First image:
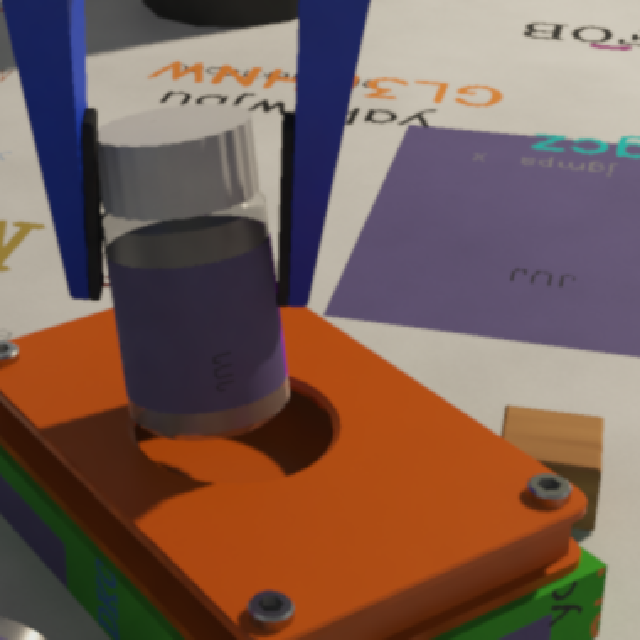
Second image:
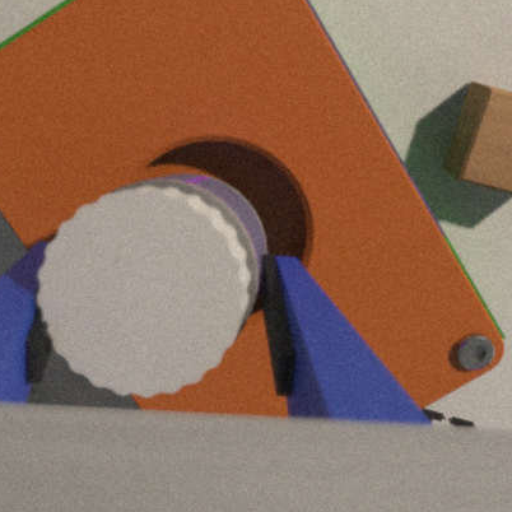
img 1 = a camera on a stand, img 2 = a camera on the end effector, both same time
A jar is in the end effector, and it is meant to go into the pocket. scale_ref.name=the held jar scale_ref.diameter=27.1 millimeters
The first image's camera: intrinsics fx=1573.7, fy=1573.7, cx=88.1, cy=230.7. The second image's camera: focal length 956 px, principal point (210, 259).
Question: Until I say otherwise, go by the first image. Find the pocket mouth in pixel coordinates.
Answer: (233, 421)
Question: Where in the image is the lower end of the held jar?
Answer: (210, 411)
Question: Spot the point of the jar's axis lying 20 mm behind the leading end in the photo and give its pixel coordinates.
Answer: (195, 300)
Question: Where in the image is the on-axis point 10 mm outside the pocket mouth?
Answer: (233, 371)
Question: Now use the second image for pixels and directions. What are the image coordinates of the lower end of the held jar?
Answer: (189, 251)
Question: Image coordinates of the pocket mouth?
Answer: (212, 236)
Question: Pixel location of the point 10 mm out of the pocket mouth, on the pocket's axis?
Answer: (212, 251)
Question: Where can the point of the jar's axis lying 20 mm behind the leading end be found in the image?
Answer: (173, 265)
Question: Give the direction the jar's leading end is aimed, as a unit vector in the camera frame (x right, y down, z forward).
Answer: [0.10, -0.12, 0.99]
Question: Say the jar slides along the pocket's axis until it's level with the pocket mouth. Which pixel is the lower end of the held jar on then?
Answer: (190, 246)
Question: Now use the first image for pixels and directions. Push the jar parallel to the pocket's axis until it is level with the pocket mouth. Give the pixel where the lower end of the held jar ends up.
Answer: (210, 427)
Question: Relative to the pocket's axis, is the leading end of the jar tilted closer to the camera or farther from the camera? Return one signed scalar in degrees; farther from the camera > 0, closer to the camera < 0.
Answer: -9
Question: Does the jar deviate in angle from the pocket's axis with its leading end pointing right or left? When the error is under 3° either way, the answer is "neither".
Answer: Right
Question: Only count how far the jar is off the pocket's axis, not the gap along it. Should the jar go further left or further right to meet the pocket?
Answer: right
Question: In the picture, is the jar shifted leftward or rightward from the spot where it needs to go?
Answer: It's shifted leftward.
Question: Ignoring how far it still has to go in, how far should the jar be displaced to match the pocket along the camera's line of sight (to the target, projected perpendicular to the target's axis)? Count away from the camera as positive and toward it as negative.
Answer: +1.9 mm
